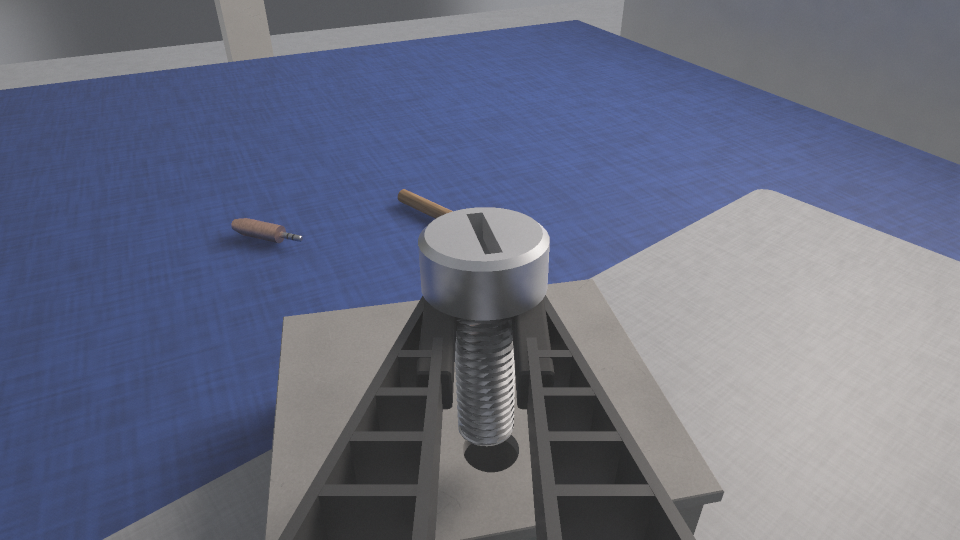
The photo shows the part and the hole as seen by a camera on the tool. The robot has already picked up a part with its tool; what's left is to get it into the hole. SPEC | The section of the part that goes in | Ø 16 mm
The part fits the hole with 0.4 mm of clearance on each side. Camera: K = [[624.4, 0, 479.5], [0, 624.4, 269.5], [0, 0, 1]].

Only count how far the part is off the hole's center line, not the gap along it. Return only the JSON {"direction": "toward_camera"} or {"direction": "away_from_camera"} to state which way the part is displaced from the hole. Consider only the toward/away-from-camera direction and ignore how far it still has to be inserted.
{"direction": "toward_camera"}

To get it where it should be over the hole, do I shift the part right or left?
right

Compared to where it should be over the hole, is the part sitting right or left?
left

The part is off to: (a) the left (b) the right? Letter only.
a

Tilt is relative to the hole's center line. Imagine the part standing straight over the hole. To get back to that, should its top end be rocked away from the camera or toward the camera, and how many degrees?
Toward the camera, 3.9 degrees.
